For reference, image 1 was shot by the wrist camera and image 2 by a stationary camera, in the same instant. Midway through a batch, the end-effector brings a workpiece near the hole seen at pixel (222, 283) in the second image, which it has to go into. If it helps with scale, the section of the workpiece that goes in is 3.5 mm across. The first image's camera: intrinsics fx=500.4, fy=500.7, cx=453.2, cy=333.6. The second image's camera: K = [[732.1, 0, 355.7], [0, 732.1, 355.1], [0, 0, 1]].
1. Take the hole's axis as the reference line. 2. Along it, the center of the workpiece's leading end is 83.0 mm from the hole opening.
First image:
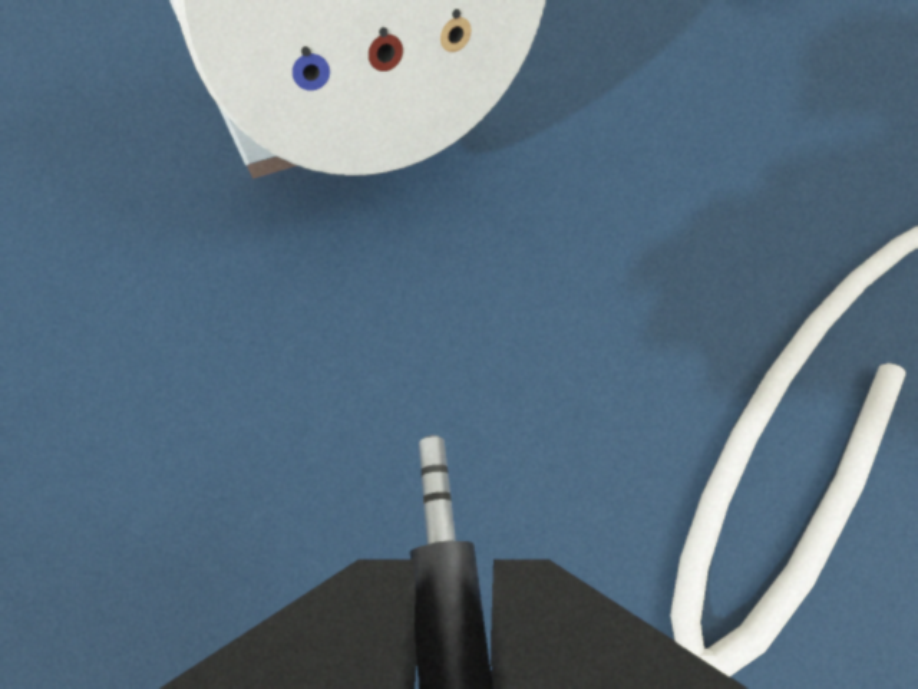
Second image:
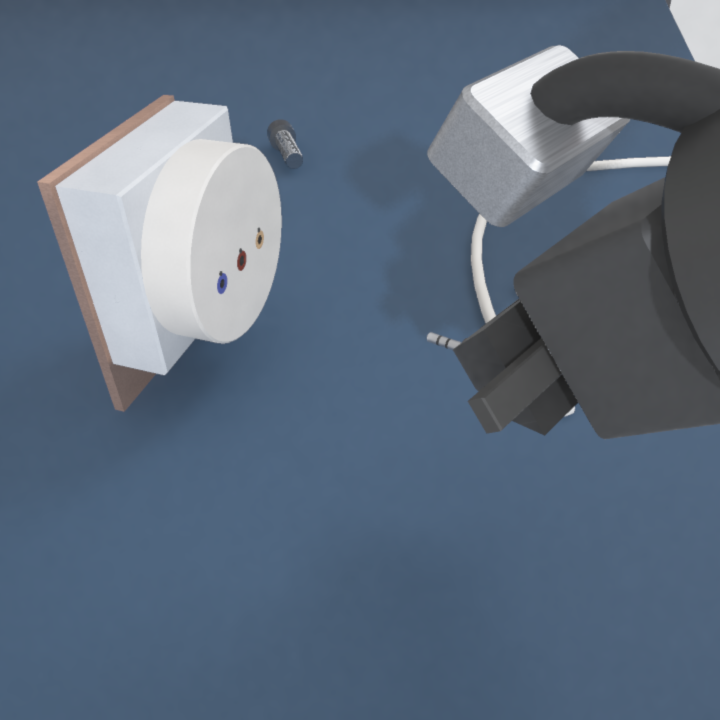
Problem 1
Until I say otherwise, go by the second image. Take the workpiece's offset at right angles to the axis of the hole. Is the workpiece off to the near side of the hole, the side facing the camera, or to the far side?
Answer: near

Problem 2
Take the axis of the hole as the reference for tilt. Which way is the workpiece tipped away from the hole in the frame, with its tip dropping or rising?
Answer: rising

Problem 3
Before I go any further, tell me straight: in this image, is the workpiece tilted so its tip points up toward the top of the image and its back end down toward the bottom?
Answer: Yes

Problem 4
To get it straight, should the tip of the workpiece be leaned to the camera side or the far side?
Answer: Lean it 16° to the camera side.

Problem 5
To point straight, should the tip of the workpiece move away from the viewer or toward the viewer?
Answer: toward

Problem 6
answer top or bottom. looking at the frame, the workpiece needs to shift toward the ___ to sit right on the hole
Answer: top

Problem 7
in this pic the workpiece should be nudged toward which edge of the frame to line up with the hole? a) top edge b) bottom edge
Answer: a

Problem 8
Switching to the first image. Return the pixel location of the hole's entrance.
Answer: (311, 72)

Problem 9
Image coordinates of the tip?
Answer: (431, 438)

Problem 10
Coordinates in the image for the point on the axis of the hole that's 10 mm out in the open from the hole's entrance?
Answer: (325, 100)

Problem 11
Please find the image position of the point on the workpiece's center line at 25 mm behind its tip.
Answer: (452, 657)

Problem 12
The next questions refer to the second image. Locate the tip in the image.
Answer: (428, 336)

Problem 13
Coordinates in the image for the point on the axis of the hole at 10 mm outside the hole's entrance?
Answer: (245, 287)

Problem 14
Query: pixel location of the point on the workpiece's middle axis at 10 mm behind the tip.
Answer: (453, 345)

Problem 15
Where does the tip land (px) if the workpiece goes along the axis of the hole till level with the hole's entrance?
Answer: (213, 296)

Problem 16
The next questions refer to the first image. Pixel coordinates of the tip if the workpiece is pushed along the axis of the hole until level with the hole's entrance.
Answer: (277, 85)
